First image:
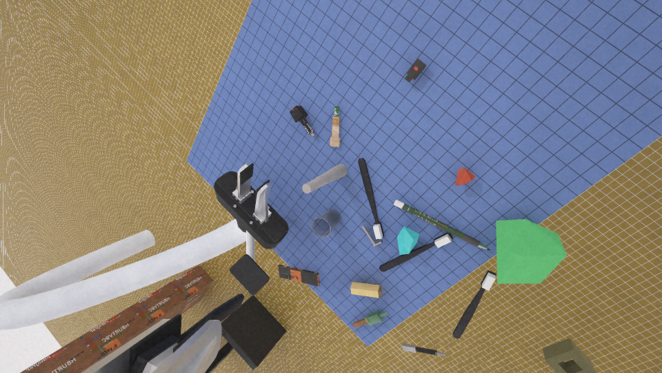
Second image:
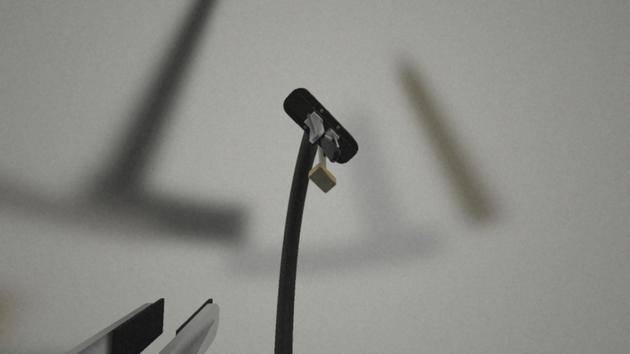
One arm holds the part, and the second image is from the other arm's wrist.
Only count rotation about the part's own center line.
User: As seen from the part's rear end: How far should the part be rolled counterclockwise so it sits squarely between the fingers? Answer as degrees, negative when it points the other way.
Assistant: +24
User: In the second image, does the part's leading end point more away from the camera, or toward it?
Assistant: toward
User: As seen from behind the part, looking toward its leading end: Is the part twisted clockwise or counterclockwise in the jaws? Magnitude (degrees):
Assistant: 24 degrees clockwise
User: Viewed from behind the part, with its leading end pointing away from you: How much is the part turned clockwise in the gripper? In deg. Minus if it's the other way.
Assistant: +24
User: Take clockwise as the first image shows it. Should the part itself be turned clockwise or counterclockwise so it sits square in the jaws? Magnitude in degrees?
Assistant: 24 degrees counterclockwise
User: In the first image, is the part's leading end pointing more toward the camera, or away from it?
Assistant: away
